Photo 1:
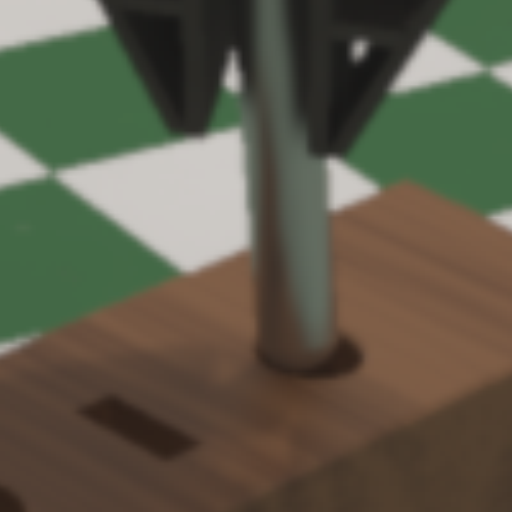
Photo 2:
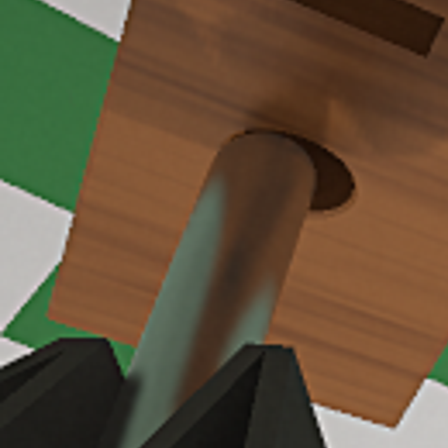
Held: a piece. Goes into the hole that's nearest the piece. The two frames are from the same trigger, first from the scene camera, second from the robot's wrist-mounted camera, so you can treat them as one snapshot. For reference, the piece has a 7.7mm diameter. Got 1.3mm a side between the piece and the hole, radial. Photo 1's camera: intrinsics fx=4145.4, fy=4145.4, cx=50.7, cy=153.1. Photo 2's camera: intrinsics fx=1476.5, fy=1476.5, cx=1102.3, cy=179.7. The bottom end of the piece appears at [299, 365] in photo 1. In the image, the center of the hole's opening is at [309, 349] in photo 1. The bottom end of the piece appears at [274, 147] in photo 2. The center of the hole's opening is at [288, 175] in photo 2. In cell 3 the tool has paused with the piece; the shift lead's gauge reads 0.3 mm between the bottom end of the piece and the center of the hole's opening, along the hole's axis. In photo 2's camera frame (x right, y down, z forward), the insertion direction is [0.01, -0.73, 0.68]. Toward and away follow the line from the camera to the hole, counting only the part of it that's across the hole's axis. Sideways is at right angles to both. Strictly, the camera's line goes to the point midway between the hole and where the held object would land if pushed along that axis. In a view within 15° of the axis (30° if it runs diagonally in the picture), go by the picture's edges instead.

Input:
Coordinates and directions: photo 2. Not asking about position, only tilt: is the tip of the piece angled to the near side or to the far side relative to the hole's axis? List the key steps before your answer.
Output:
If it were straight, the piece would be seen about 53° from end-on
It's seen about 48° from end-on
Its rear end leans 53 - 48 = 5° to the near side, so its tip points to the far side
Answer: Far side
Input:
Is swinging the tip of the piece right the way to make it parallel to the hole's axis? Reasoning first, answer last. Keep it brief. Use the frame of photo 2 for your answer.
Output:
Tip at [274, 147]
20 mm back along its center line: [205, 337]
If it were straight, that would be at [167, 340]
The difference has a component of 32.4 px right
At about 15.29 px/mm, that's 32.4 / 15.29 = 2.1 mm
Its rear end leans asin(2.1 / 20) = 6° that way, so its tip points left
Answer: Yes
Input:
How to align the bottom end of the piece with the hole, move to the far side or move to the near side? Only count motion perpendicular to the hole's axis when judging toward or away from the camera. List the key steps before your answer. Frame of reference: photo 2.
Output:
Photo 2: tip at [274, 147], hole at [288, 175]
Photo 1: tip at [299, 365], hole at [309, 349]
Let g be the gap along the axis, d the offset away from photo 2's camera, and s the offset to the right in photo 2
s ≈ -1.9 mm
In photo 2 it looks -1.7 mm out along the axis: 0.8 g + 0.6 d + 0.01 s = -1.7
In photo 1 it looks -0.7 mm across the axis (right is positive): 0.68 d - 0.73 s = -0.7
Solving: g = 0.2 mm, d = -3.1 mm
Answer: Far side
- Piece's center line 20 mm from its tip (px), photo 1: [286, 170]
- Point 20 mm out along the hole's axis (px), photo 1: [327, 157]
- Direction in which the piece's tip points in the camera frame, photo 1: [0.09, 0.90, 0.42]
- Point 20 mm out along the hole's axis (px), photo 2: [185, 366]
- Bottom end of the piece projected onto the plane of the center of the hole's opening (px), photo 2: [275, 144]
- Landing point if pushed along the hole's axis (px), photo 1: [299, 367]
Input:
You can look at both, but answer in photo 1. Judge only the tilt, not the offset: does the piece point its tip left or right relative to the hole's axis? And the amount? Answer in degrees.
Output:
Right, 8°
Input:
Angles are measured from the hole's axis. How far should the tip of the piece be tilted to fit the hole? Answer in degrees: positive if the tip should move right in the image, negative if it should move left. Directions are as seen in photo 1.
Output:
-8°
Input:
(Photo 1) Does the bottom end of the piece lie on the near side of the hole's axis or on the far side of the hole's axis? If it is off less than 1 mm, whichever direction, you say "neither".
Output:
Near side
